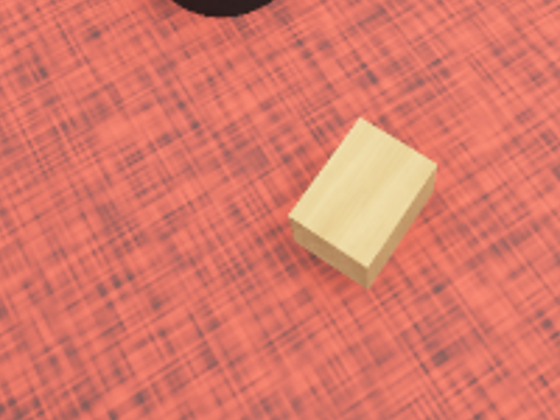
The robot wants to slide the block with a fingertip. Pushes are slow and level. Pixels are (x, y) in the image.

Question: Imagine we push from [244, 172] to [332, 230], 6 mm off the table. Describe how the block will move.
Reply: It slides, and turns counterclockwise by about 40° (seen from above).
